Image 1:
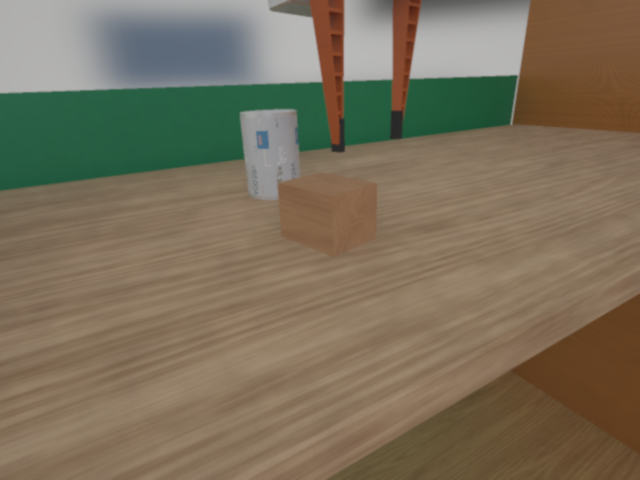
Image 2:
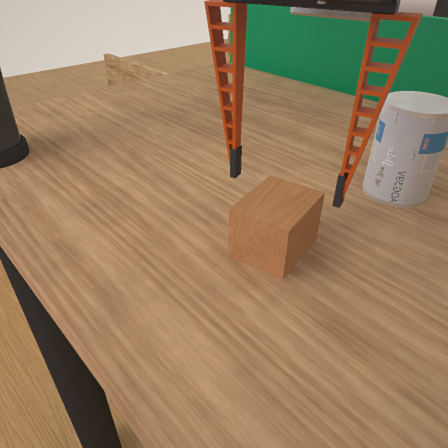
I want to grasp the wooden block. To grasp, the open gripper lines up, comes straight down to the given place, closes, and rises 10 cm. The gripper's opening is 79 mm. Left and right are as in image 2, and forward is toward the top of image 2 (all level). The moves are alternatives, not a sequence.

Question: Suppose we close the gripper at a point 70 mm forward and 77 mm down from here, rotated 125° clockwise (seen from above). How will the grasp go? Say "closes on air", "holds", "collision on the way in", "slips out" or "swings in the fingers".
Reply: slips out

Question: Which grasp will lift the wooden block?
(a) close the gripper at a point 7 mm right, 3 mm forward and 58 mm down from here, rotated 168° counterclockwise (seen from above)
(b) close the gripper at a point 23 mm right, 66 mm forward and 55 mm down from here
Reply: (b)

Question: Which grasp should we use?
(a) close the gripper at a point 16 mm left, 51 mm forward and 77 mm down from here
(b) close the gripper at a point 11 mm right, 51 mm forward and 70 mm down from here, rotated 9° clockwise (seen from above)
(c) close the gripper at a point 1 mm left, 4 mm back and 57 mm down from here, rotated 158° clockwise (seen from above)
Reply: (b)
